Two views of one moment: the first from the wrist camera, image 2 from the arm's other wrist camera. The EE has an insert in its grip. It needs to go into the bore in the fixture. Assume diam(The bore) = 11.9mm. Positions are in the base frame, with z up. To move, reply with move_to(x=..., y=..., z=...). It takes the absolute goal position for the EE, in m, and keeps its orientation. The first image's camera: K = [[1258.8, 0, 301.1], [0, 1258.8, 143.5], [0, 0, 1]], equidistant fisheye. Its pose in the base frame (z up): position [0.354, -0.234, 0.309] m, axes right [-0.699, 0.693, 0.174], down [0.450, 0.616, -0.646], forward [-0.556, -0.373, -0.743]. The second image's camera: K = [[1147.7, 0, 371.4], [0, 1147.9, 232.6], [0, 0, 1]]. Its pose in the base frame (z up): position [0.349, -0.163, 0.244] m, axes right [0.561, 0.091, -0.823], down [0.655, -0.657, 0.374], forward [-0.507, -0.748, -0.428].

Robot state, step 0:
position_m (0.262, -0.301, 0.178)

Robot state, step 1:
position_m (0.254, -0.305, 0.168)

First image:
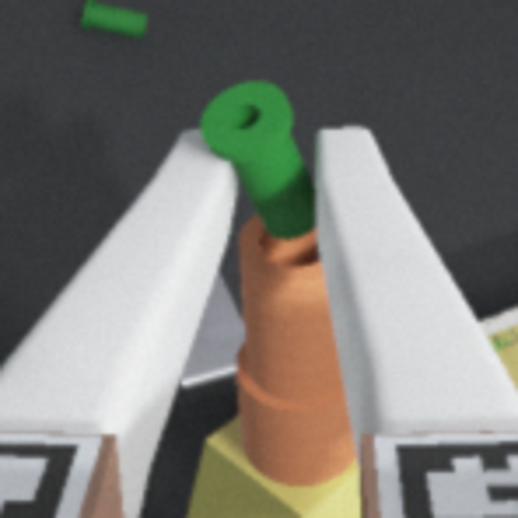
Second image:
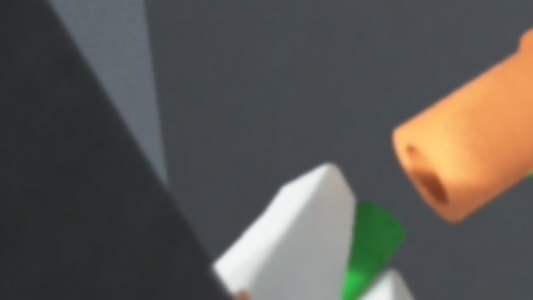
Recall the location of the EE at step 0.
(0.262, -0.301, 0.178)
